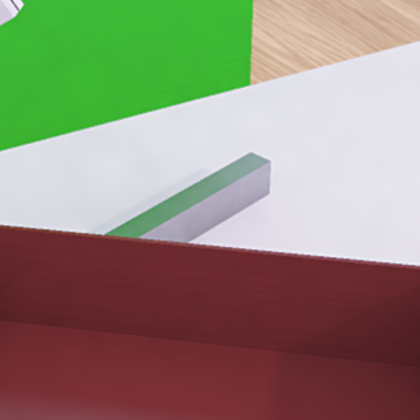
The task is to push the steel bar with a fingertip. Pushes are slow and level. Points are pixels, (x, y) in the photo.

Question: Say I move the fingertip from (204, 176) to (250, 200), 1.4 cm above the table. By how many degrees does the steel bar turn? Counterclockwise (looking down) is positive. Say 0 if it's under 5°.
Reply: -26
